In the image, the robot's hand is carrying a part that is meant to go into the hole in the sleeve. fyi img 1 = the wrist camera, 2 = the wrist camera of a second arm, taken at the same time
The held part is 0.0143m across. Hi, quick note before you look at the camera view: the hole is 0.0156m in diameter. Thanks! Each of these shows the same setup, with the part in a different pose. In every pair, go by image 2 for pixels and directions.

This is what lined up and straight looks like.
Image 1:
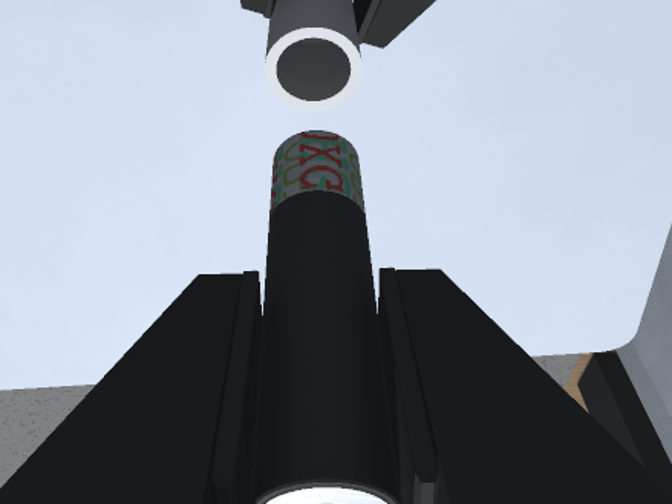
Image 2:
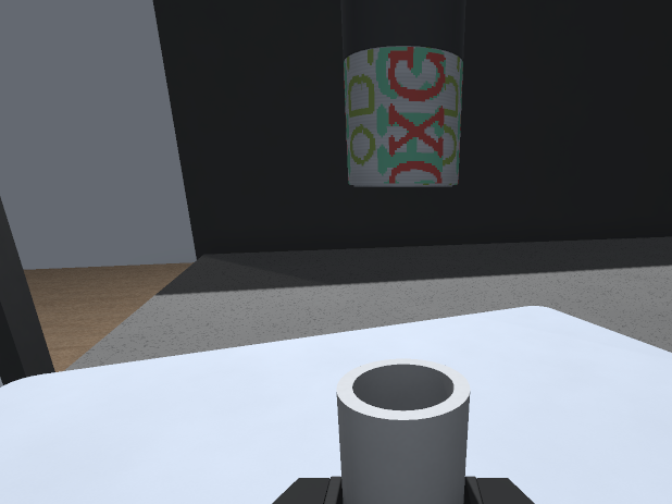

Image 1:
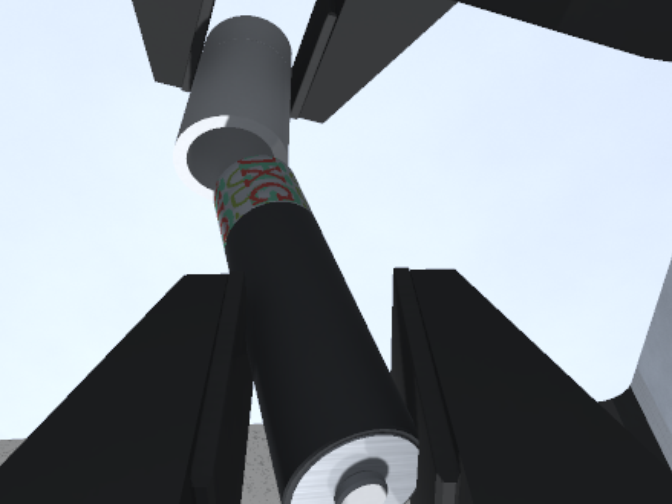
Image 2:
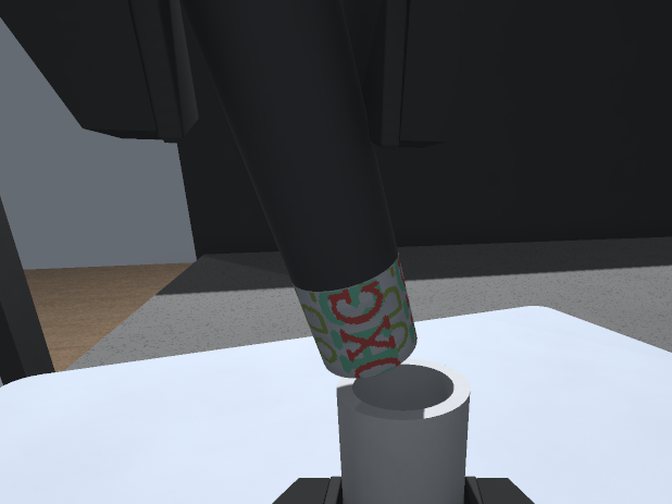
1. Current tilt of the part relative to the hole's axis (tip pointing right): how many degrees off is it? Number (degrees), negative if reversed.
12.2
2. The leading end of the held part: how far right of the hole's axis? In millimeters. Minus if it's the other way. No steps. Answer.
-4.9
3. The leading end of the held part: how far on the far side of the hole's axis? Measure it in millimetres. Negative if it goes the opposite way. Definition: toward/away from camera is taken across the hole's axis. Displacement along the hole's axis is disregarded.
-0.1
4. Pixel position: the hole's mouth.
(403, 384)
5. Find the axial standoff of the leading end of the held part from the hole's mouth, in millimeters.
6.2

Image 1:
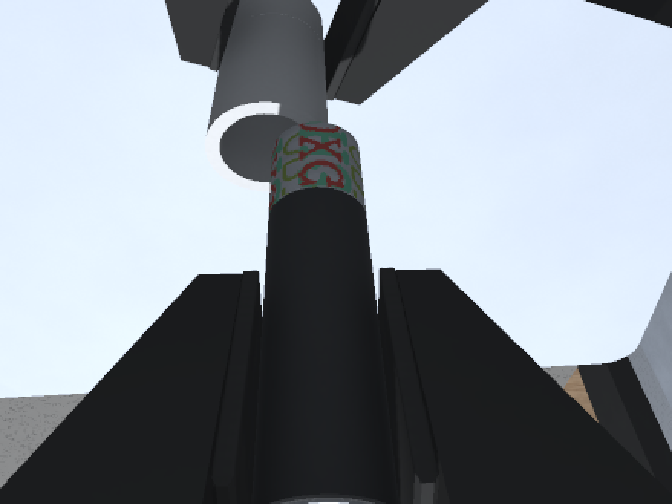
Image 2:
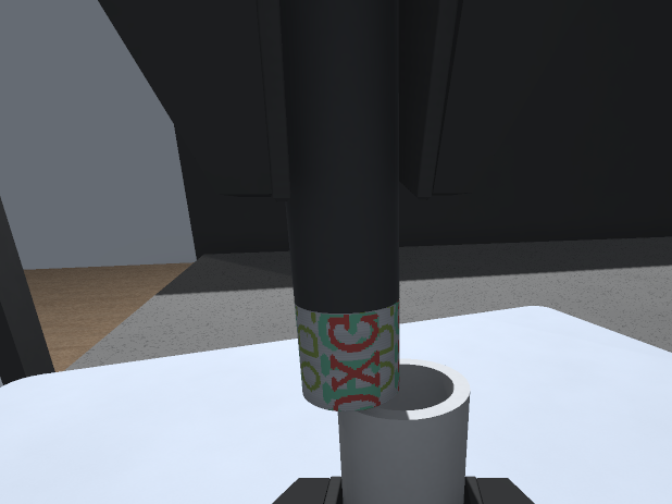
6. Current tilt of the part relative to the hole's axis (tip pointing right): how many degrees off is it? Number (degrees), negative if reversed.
0.0
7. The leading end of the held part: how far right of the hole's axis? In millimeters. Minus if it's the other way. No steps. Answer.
-7.8
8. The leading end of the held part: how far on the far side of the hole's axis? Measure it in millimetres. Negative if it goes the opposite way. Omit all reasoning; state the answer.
-1.6
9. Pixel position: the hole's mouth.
(403, 384)
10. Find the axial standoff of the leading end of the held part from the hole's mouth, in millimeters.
0.4

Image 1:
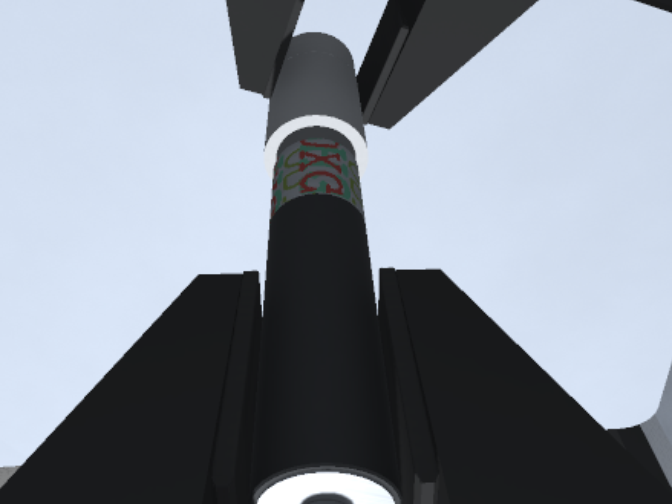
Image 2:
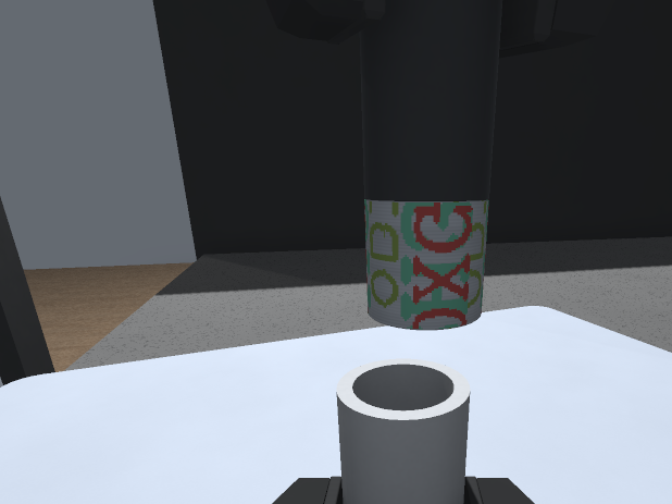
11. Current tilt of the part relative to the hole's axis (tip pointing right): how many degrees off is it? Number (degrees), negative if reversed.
-0.1
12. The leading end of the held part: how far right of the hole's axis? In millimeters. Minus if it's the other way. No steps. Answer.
2.8
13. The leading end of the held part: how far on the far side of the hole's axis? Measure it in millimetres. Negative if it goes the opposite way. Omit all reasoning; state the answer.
-7.1
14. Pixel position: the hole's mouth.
(403, 384)
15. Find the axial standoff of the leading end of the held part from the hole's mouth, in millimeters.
13.6
